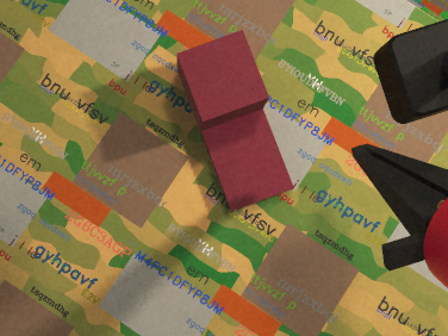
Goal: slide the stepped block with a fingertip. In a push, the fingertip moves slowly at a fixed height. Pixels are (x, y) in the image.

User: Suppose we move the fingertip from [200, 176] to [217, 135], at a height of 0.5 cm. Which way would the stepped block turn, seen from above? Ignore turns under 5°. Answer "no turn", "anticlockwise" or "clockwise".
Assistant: anticlockwise
